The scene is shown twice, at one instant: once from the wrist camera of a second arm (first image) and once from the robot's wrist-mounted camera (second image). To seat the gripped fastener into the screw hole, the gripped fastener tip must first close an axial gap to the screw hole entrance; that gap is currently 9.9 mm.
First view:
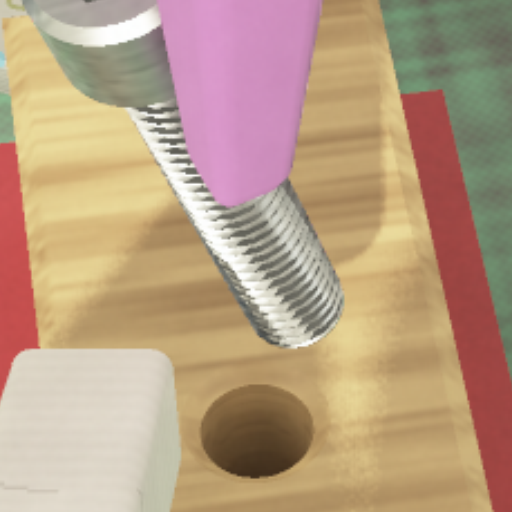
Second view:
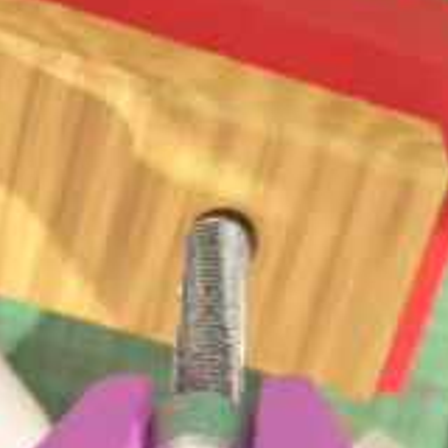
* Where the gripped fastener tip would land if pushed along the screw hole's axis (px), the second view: (223,212)
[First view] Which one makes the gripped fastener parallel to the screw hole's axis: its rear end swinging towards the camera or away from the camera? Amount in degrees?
Away, 7°
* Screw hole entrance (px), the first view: (256,420)
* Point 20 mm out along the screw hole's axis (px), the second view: (209,312)
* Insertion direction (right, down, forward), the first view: [-0.04, 0.55, 0.84]
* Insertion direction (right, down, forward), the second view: [0.01, -0.42, 0.91]
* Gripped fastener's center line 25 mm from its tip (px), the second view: (205,406)
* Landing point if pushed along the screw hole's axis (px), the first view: (304,402)
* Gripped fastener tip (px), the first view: (298,307)
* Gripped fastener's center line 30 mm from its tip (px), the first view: (139,16)
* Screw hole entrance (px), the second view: (223,243)
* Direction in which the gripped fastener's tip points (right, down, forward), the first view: [0.17, 0.42, 0.89]
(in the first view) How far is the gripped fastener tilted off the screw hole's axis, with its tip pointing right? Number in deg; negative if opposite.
13
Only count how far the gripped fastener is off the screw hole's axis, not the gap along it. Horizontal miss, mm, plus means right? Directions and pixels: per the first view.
3.1 mm
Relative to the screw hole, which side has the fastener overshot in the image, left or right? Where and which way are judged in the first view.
Right
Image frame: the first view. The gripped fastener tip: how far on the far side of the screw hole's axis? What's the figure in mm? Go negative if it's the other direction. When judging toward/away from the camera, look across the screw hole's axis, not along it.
1.1
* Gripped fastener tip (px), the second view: (216,242)
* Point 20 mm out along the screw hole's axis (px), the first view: (237,219)
